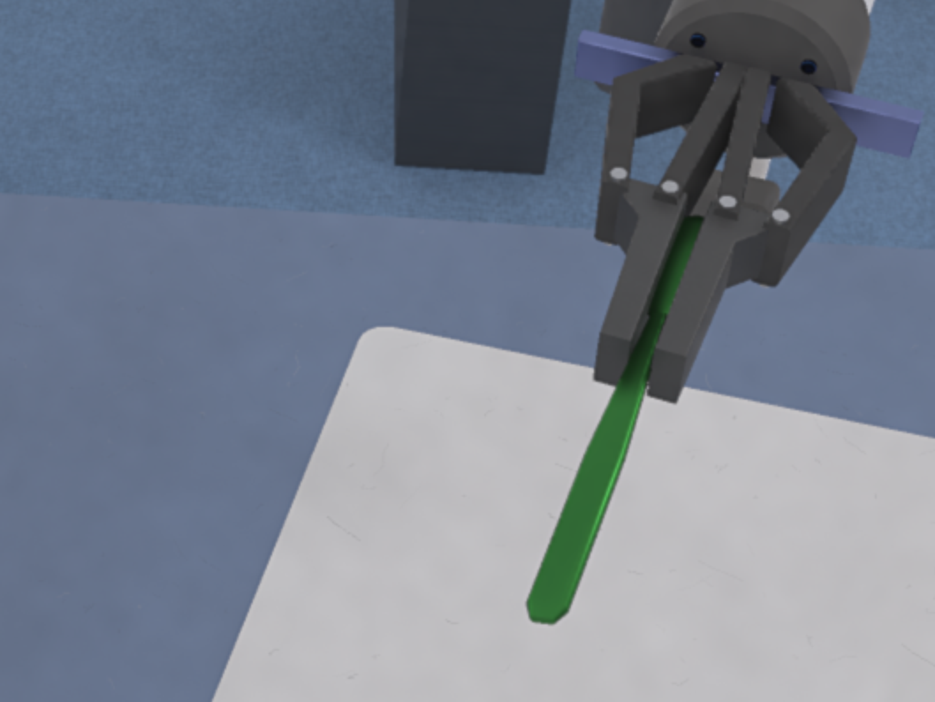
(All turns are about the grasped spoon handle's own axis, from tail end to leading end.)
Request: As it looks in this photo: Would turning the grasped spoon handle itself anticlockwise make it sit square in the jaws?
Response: No
